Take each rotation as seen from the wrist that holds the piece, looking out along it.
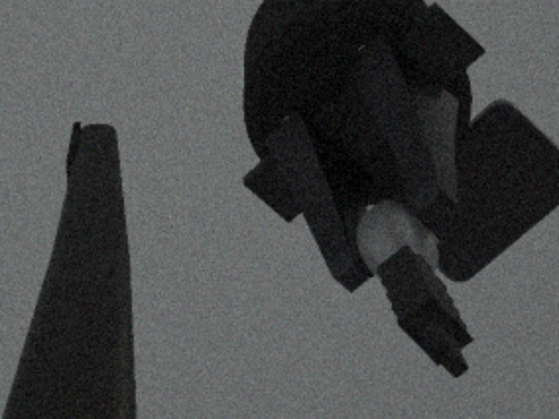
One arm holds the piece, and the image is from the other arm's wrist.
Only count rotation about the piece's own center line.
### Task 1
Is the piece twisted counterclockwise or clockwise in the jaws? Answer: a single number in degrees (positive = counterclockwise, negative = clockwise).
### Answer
5.0
